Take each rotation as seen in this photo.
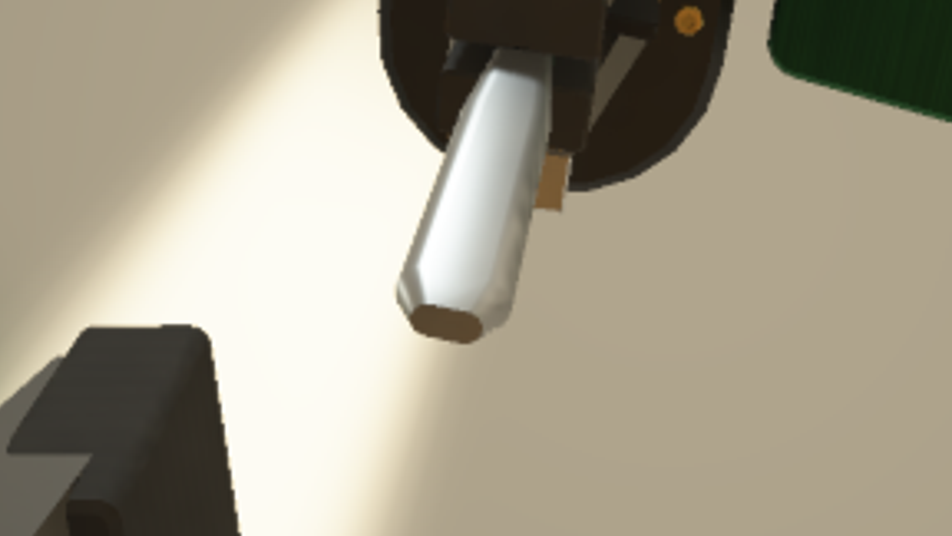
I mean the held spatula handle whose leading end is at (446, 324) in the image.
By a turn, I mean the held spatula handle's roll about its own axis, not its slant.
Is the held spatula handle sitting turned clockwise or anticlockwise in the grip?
clockwise
